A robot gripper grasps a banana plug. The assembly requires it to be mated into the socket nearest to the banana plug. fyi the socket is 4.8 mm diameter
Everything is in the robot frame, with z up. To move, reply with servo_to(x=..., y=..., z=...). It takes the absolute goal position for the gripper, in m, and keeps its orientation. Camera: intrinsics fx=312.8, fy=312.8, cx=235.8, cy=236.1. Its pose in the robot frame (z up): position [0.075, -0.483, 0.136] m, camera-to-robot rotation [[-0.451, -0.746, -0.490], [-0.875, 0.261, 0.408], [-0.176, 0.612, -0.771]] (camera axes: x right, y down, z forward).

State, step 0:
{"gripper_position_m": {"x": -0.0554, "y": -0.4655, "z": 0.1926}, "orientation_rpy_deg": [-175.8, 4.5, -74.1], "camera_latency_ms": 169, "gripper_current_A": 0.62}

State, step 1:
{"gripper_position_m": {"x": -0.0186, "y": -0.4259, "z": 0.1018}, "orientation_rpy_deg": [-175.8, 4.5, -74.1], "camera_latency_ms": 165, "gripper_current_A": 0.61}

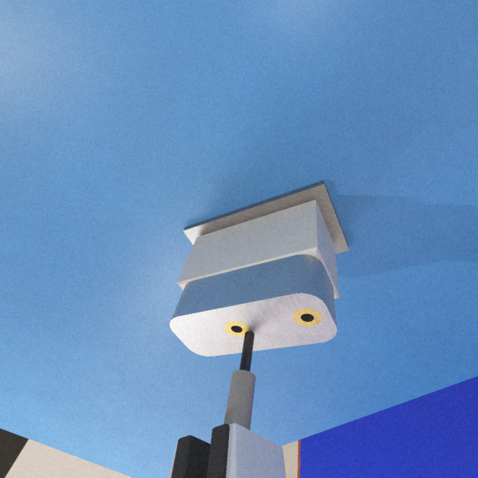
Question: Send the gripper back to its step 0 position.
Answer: servo_to(x=-0.0554, y=-0.4655, z=0.1926)
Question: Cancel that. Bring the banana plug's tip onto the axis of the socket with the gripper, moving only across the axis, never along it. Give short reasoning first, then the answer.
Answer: Now at {"x": -0.0186, "y": -0.4259, "z": 0.1018}
Move by {"x": 0.0033, "y": 0.0044, "z": 0.0000}
x: -0.0186 + 0.0033 = -0.0153
y: -0.4259 + 0.0044 = -0.4215
z: 0.1018 + 0.0000 = 0.1018
So: servo_to(x=-0.0153, y=-0.4215, z=0.1018)
